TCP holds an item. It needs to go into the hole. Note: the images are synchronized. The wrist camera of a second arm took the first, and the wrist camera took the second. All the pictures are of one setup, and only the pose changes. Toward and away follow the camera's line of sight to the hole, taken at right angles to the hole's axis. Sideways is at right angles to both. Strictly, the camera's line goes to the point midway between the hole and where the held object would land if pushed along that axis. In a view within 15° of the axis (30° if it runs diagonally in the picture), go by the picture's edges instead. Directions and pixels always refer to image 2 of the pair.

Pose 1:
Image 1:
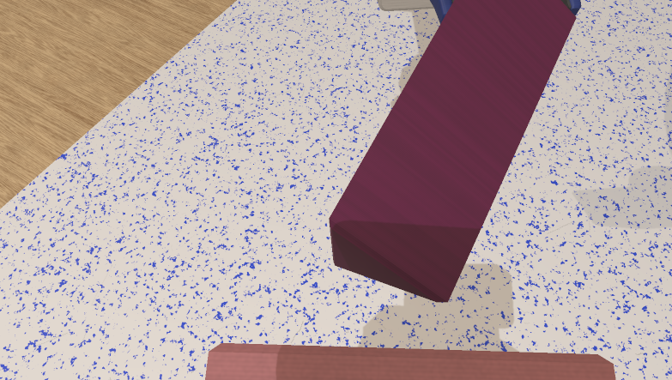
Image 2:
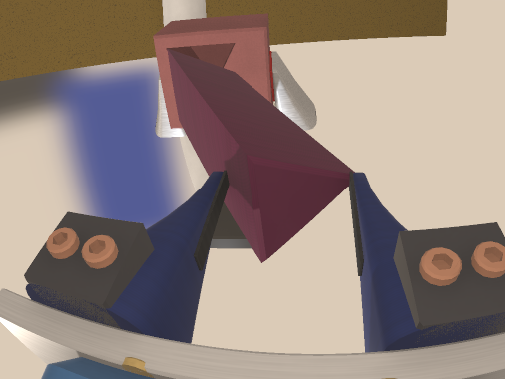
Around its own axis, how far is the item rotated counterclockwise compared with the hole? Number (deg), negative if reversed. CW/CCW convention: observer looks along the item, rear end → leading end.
-31
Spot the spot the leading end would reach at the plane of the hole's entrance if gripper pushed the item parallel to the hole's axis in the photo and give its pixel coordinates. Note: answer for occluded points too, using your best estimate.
(201, 64)
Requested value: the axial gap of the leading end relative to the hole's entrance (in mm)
22 mm

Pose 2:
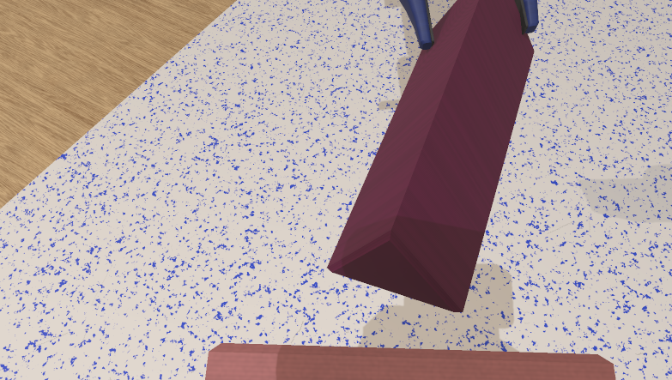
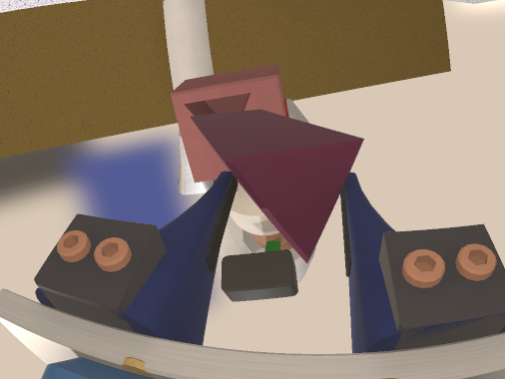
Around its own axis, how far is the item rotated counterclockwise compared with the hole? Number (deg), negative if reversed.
-8
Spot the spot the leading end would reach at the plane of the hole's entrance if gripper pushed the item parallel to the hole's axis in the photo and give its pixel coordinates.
(231, 121)
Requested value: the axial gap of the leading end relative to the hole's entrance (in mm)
19 mm

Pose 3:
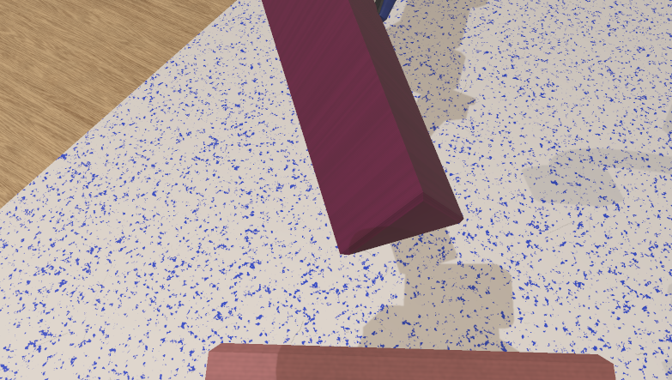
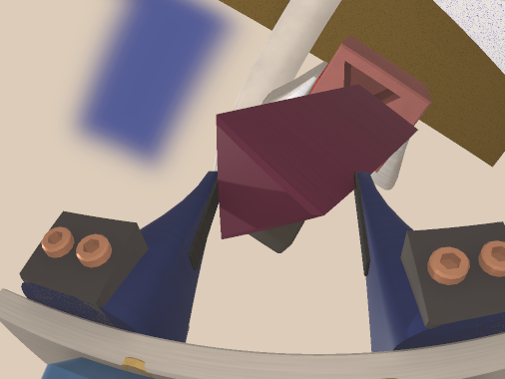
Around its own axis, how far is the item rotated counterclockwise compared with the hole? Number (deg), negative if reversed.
+1
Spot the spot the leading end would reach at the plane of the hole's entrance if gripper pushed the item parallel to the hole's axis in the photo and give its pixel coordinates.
(380, 102)
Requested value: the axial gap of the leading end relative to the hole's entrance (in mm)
32 mm

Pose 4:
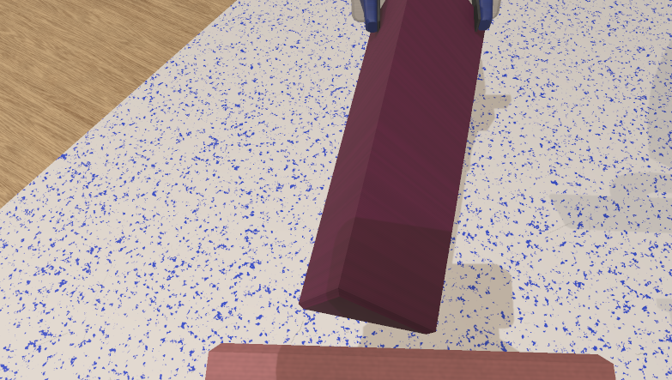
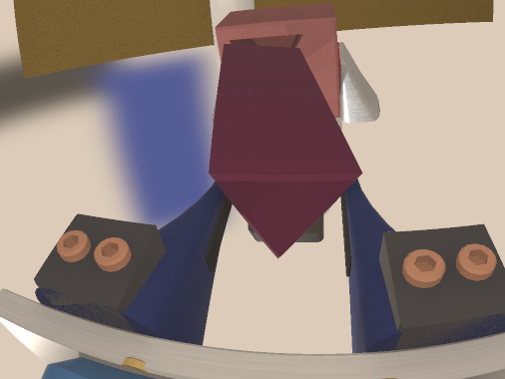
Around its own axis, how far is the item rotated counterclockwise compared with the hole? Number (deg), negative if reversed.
-12
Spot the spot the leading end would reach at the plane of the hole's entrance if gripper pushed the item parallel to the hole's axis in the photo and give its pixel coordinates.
(263, 57)
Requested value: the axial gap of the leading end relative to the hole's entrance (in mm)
10 mm

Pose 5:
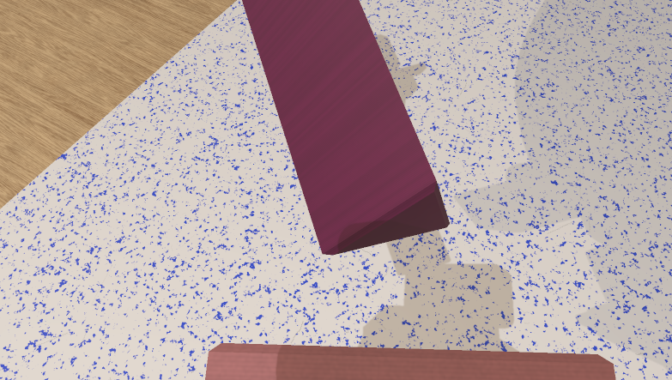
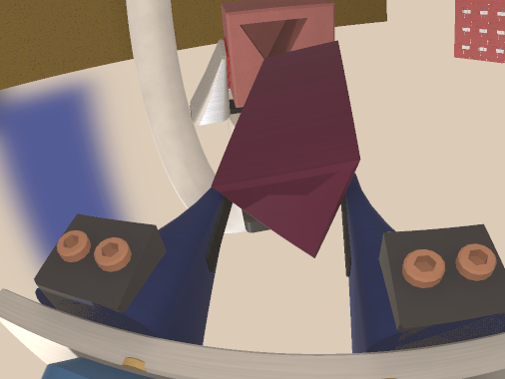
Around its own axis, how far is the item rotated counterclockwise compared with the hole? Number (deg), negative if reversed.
+13
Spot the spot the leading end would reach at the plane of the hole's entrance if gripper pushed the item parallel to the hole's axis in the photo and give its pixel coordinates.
(290, 50)
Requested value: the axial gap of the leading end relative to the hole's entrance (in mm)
30 mm
